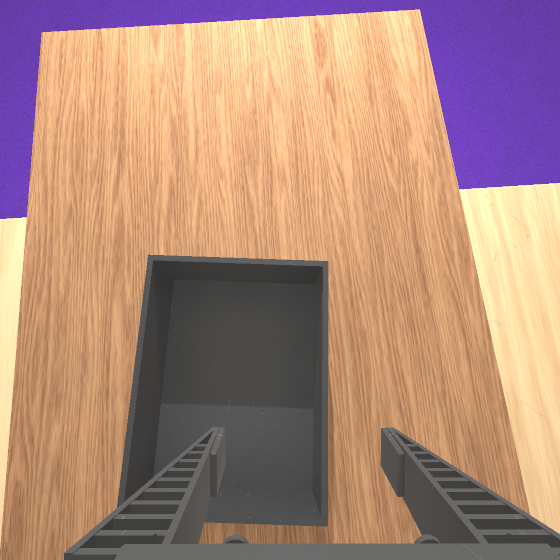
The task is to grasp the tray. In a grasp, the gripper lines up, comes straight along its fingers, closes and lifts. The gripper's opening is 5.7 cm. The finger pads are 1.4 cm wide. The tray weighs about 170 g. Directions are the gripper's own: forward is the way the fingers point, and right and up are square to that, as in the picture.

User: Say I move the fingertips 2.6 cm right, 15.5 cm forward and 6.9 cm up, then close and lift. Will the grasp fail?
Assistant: Yes

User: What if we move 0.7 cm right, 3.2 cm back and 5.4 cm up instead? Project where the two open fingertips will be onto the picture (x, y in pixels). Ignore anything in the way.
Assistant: (234, 308) and (437, 309)

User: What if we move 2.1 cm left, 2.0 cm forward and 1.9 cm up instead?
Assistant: (180, 379) and (316, 380)

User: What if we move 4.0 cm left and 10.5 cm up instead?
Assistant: (116, 156) and (274, 157)

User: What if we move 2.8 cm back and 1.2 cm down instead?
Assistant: (212, 528) and (405, 528)
